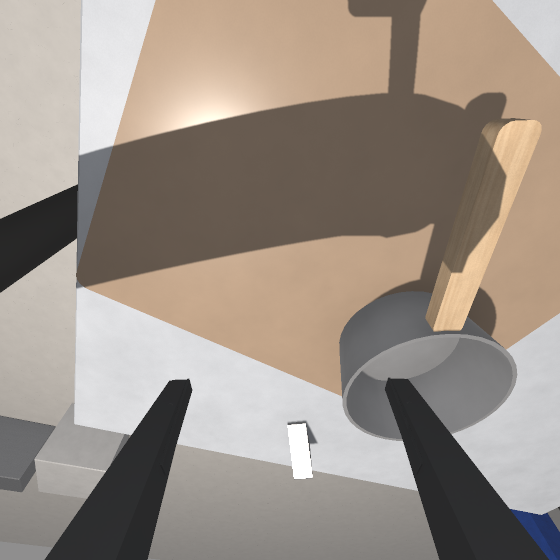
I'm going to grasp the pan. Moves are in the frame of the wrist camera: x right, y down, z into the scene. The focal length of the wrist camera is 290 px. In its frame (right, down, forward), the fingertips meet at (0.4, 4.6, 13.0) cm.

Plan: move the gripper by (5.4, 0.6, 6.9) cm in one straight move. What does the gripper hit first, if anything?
Nothing

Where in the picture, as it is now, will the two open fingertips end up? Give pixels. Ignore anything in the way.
(300, 357) and (427, 356)

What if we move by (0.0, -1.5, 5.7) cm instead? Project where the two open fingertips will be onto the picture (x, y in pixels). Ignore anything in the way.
(218, 329) and (353, 328)

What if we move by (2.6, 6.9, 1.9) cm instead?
(253, 506) and (423, 506)

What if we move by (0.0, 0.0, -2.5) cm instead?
(169, 409) and (411, 408)

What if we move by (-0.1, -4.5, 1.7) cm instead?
(198, 283) and (371, 282)

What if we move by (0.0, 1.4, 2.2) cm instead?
(204, 395) and (370, 394)

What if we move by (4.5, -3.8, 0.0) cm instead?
(292, 299) and (487, 298)

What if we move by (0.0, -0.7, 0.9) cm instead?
(197, 362) and (379, 361)

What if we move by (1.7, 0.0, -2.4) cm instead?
(217, 407) and (457, 406)
